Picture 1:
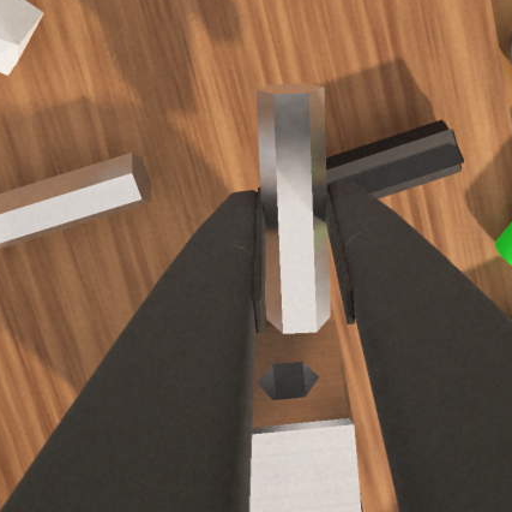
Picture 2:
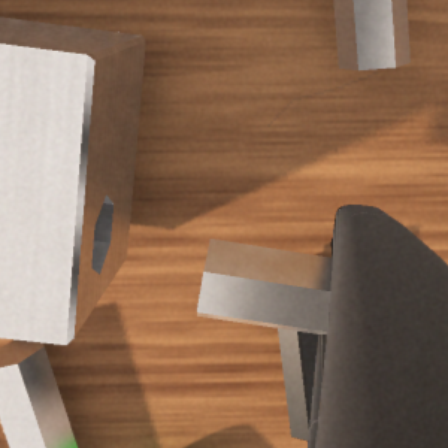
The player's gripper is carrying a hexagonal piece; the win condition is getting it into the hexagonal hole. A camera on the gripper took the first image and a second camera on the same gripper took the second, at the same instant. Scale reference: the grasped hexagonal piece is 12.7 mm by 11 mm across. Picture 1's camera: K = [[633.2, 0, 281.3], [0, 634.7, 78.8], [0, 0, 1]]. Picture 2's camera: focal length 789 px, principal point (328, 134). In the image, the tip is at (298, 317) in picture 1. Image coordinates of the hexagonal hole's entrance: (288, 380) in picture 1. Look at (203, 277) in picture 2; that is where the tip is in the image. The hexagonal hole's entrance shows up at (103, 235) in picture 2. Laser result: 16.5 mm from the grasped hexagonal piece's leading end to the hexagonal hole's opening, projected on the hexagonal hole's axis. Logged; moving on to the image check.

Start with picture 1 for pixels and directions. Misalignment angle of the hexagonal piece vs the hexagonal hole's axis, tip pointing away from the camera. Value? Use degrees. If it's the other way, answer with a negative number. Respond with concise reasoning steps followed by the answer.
Tip at (298, 317)
30 mm back along its center line: (293, 171)
If it were straight, that would be at (284, 173)
The difference has a component of 2.3 px away from the camera
At about 1.81 px/mm, that's 2.3 / 1.81 = 1.3 mm
Its rear end leans asin(1.3 / 30) = 2° that way, so its tip points towards the camera
=> -2
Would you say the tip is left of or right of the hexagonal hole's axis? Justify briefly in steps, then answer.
Tip at (298, 317), hexagonal hole at (288, 380)
Gap along the axis ≈ 16.5 mm
Pushed straight in, it lands at (305, 390)
Its miss has a component of 16.3 px right
Scale that way ≈ 4.86 px/mm
Offset = 16.3 / 4.86 = 3.4 mm
=> right
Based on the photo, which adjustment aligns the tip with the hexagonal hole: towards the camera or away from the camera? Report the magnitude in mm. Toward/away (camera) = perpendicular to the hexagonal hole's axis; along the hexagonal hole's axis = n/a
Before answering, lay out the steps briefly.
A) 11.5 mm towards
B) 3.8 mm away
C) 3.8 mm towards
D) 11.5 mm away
Picture 1: tip at (298, 317), hexagonal hole at (288, 380)
Picture 2: tip at (203, 277), hexagonal hole at (103, 235)
Let g be the gap along the axis, d the offset away from picture 1's camera, and s the offset to the right in picture 1
s ≈ 3.4 mm
In picture 1 it looks 10.8 mm out along the axis: 0.8 g + 0.6 d - 0.01 s = 10.8
In picture 2 it looks 15.6 mm out along the axis: 0.98 g + 0.2 d + 0.08 s = 15.6
Solving: g = 16.4 mm, d = -3.8 mm
=> B
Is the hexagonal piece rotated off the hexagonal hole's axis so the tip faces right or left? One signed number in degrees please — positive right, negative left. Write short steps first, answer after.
Tip at (298, 317)
30 mm back along its center line: (293, 171)
If it were straight, that would be at (284, 173)
The difference has a component of 9.3 px right
At about 5.27 px/mm, that's 9.3 / 5.27 = 1.8 mm
Its rear end leans asin(1.8 / 30) = 3° that way, so its tip points left
=> -3
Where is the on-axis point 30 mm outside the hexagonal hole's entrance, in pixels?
(274, 247)
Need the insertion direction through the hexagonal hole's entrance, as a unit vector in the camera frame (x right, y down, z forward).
[0.10, 0.98, 0.20]
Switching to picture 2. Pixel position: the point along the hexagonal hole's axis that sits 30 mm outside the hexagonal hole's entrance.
(295, 257)
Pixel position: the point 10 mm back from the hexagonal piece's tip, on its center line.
(268, 287)
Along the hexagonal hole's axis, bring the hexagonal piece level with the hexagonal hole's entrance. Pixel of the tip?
(94, 264)
